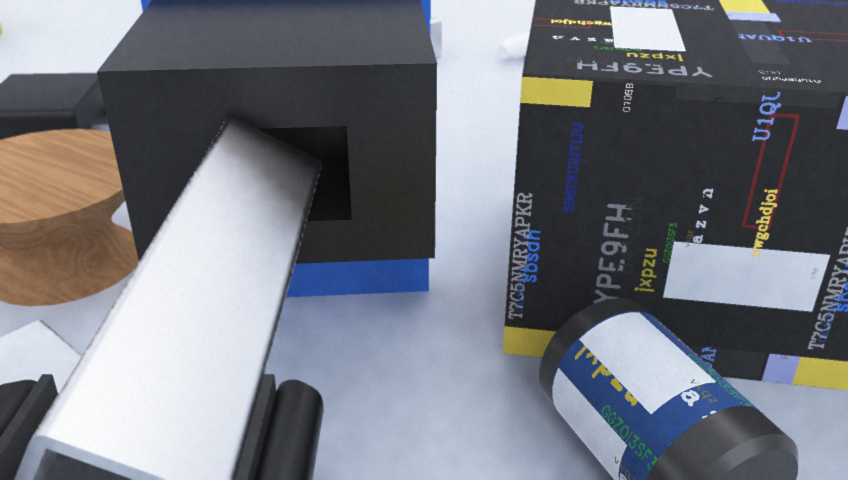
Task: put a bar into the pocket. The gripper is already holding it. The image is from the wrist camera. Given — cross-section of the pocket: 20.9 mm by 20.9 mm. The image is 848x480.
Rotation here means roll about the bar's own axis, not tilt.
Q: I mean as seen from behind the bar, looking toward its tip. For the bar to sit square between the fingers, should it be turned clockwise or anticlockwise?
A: anticlockwise
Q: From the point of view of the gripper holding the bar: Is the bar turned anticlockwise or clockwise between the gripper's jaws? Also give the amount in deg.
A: clockwise, 28.4 deg
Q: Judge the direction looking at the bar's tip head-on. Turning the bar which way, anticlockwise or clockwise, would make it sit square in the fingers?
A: clockwise
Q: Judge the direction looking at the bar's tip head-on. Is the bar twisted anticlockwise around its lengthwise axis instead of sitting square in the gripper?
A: yes
